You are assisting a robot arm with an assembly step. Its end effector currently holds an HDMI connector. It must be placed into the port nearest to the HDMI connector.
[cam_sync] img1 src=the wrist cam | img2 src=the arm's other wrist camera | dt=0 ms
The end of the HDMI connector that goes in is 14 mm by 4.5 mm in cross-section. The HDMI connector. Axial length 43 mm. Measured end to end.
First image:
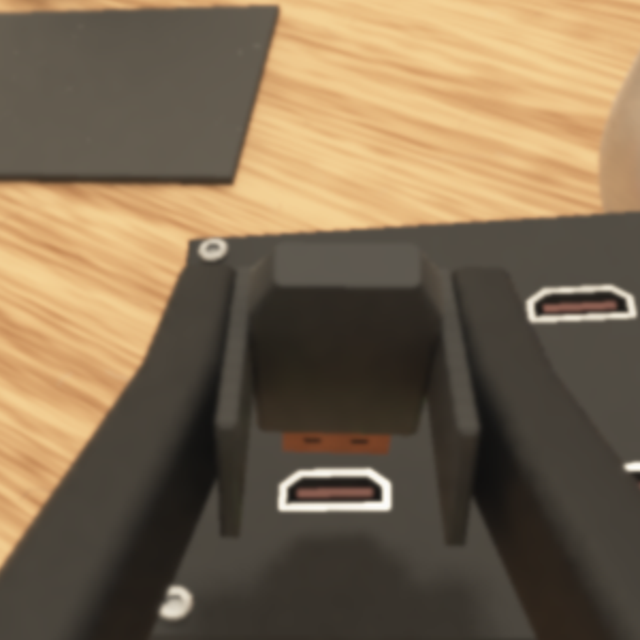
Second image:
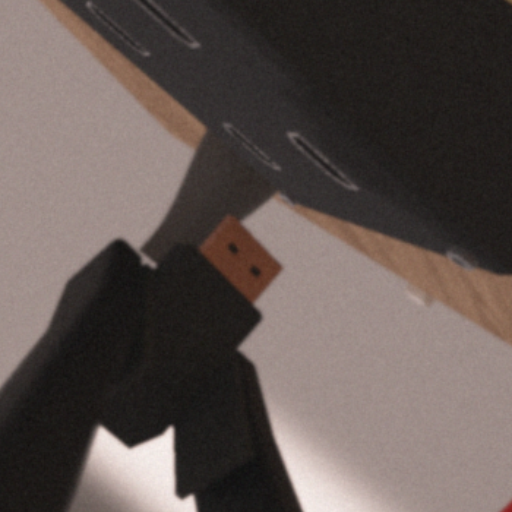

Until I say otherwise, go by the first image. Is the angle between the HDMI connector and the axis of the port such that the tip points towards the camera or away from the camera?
away
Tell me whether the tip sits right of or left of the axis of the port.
right
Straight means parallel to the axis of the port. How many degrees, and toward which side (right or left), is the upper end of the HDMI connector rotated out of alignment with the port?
5° to the right
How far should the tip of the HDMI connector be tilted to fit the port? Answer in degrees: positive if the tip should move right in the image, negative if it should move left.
+5°
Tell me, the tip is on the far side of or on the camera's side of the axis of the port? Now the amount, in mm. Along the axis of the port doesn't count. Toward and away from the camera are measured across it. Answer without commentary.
3 mm to the camera's side
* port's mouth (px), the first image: [334, 489]
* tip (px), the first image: [335, 438]
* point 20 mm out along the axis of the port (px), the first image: [322, 412]
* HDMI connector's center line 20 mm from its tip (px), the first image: [339, 370]
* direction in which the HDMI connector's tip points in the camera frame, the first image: [0.09, 0.47, 0.88]
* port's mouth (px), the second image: [320, 160]
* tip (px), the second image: [253, 241]
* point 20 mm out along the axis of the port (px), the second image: [248, 249]
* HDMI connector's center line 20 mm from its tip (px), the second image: [182, 325]
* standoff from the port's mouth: 19 mm
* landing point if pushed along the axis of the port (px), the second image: [322, 156]
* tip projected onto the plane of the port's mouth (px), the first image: [345, 508]
